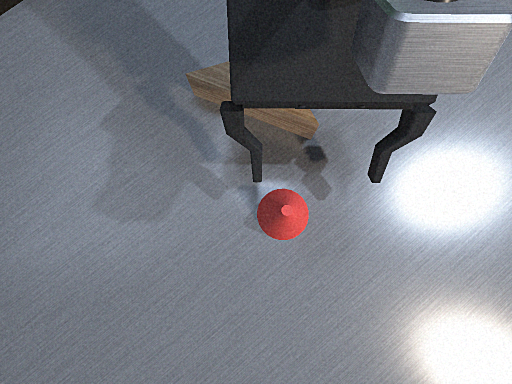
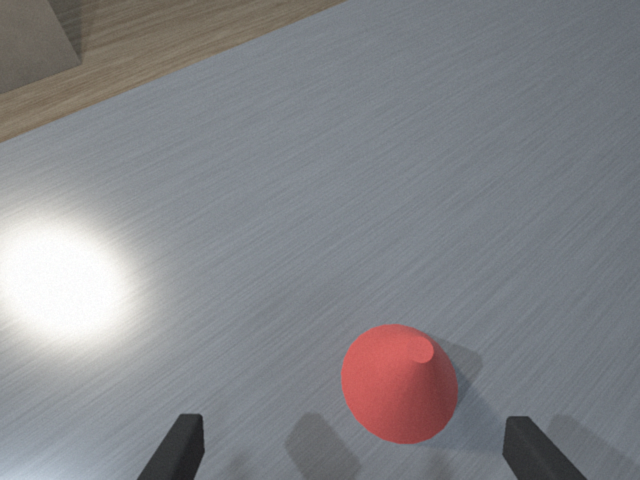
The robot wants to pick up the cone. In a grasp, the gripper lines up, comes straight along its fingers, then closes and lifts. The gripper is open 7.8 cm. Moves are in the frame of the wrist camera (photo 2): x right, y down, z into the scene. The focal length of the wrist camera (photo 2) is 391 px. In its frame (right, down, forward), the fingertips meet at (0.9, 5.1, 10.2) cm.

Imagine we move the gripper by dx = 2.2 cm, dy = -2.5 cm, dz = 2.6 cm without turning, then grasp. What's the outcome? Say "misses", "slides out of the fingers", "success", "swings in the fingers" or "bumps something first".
slides out of the fingers

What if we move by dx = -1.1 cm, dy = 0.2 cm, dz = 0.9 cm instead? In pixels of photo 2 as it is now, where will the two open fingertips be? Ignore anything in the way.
(174, 426) and (451, 428)

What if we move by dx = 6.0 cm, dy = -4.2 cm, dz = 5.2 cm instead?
(397, 262) and (595, 264)
